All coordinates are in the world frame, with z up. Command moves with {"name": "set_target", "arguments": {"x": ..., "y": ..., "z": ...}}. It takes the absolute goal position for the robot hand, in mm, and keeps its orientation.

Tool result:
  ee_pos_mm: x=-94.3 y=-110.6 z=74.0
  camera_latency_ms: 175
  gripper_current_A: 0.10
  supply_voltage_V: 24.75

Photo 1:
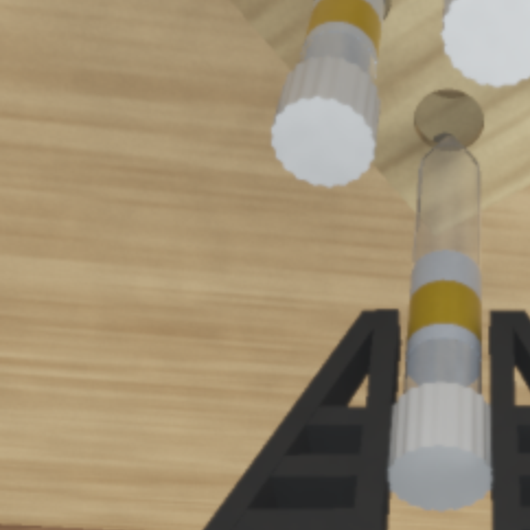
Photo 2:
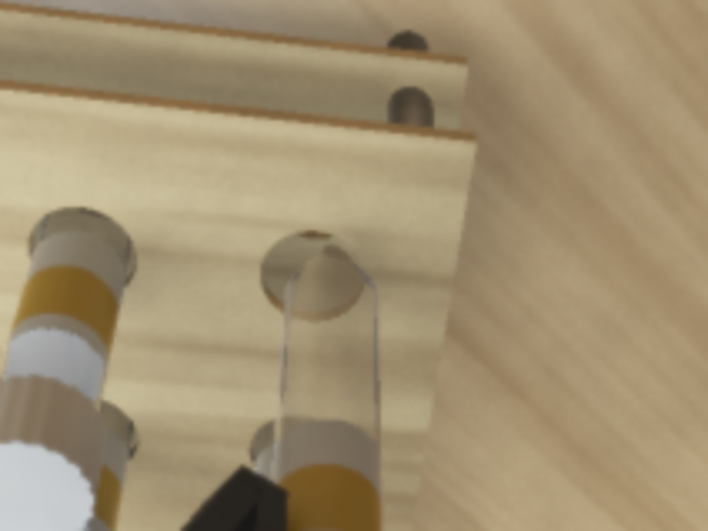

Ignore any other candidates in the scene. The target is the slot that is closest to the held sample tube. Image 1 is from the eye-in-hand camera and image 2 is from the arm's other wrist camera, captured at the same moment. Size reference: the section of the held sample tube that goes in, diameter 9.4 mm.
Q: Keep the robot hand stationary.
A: {"name": "set_target", "arguments": {"x": -94.3, "y": -110.6, "z": 74.0}}

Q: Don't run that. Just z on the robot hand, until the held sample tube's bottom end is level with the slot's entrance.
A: {"name": "set_target", "arguments": {"x": -94.3, "y": -110.6, "z": 73.8}}

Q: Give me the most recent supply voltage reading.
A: 24.75 V
